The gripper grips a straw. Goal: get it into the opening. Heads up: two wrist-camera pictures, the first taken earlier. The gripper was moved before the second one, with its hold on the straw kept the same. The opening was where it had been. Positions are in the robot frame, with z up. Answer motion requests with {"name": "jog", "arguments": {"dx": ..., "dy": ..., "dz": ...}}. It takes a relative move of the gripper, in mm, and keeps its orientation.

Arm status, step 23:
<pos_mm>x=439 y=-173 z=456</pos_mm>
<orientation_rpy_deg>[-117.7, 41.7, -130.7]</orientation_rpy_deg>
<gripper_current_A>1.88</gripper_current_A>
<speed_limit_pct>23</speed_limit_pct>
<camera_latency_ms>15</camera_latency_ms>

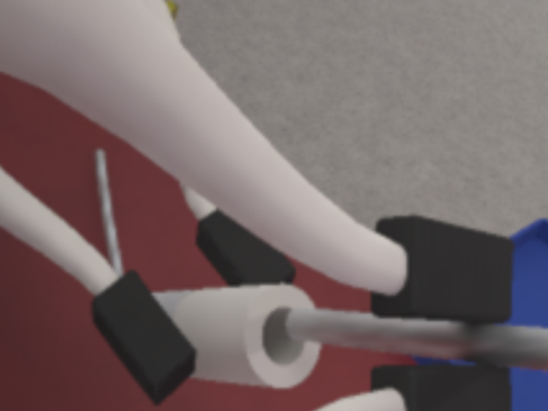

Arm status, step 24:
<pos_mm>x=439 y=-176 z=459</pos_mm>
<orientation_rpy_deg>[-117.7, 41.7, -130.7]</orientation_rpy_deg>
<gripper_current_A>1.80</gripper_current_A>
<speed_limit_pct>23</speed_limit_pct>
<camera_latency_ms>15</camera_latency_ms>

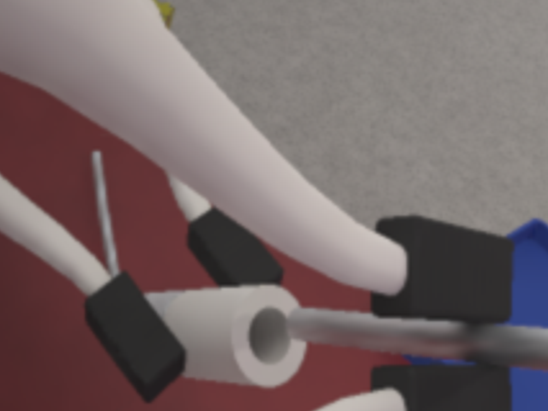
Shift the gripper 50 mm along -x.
{"name": "jog", "arguments": {"dx": -50, "dy": 0, "dz": 0}}
